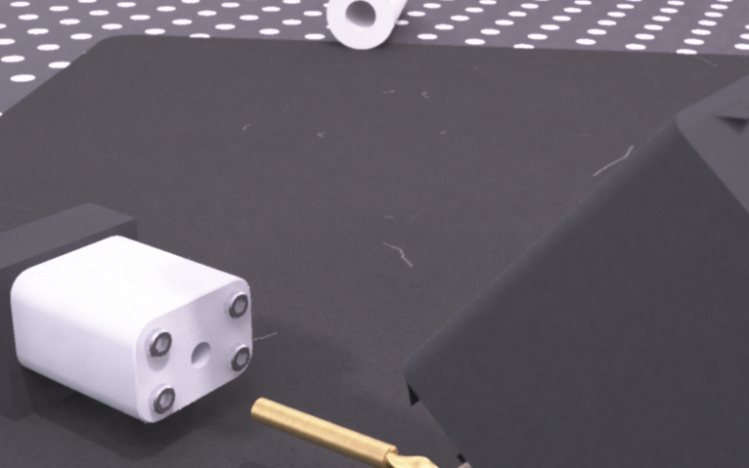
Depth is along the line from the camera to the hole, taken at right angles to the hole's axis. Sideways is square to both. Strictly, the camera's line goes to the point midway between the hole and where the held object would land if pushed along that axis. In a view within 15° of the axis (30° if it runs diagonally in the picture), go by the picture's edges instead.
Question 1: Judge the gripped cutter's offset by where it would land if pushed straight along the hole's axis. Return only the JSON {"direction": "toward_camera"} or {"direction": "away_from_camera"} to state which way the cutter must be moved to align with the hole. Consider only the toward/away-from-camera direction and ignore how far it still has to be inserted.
{"direction": "away_from_camera"}

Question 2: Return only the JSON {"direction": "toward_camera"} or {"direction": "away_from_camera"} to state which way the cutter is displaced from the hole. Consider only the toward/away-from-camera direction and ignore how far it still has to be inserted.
{"direction": "toward_camera"}

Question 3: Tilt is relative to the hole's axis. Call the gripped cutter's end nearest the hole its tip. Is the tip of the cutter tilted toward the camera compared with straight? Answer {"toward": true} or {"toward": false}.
{"toward": false}

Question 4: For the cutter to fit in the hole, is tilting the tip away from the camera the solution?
No

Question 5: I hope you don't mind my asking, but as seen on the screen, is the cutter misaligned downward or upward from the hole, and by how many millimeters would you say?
Downward, 5.5 mm

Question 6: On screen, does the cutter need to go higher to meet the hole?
Yes

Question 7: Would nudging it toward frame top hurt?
No

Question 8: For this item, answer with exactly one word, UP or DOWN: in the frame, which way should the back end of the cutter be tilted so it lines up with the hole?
DOWN

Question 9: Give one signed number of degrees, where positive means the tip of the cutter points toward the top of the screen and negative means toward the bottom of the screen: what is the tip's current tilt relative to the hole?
-2

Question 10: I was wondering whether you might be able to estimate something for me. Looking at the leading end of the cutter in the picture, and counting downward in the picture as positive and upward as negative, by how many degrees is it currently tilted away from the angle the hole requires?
+2°
